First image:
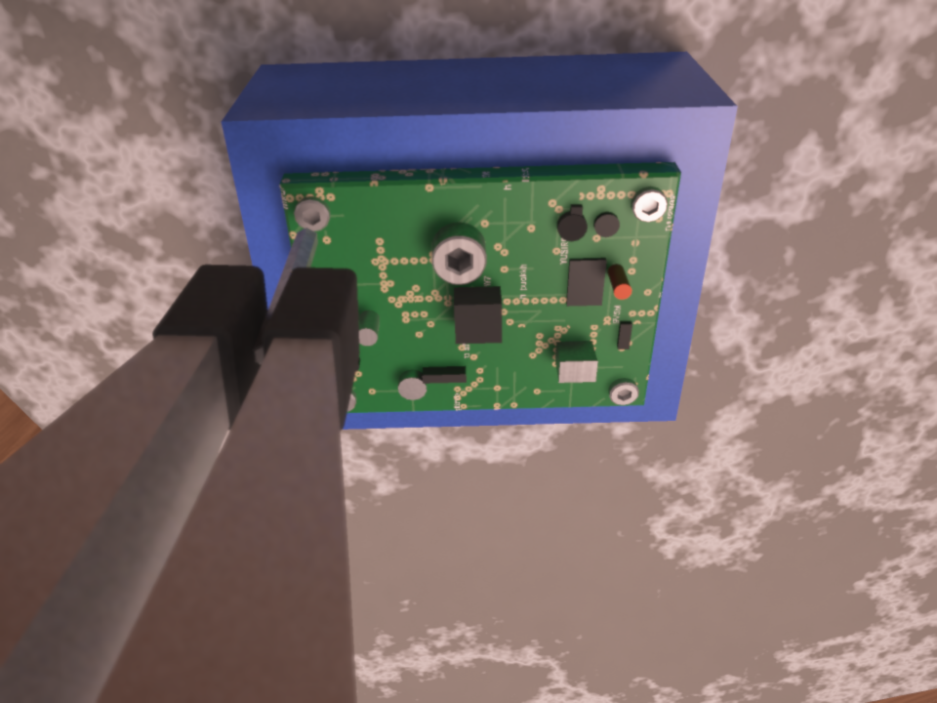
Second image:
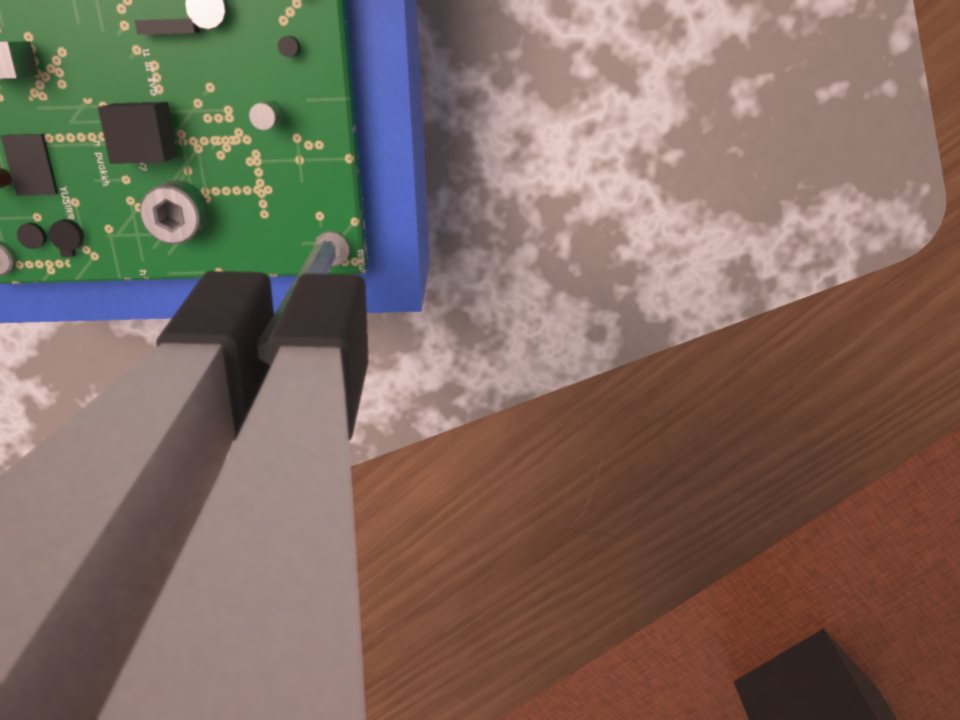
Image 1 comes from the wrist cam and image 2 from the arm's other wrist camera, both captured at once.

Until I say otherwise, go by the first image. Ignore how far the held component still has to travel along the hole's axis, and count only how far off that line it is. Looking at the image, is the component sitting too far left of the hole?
Yes
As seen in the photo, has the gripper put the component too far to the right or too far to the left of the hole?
It has put it too far to the left.
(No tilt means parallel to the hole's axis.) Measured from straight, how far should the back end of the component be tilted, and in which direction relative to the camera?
4°, away from the camera
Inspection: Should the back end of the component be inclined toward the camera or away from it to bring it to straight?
The back end should be inclined 4° away from the camera.
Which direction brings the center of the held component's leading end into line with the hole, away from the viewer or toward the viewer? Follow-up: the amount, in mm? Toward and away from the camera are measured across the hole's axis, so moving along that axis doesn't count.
away, 1 mm
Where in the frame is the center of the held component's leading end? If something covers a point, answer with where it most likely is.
(307, 237)
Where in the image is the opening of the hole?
(459, 261)
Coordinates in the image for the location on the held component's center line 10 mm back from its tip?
(299, 261)
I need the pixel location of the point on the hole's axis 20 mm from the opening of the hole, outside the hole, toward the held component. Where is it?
(460, 322)
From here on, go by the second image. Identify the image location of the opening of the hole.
(168, 215)
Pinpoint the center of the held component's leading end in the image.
(325, 250)
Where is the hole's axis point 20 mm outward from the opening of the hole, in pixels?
(121, 246)
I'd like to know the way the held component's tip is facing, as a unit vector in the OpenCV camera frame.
[0.02, -0.47, 0.88]
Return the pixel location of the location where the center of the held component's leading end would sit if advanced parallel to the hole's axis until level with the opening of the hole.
(327, 248)
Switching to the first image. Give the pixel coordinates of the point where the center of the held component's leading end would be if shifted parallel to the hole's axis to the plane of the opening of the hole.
(308, 233)
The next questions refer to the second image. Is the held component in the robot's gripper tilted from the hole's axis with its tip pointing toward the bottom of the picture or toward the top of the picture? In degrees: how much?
up, 4°
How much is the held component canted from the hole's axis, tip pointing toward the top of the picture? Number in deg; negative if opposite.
4
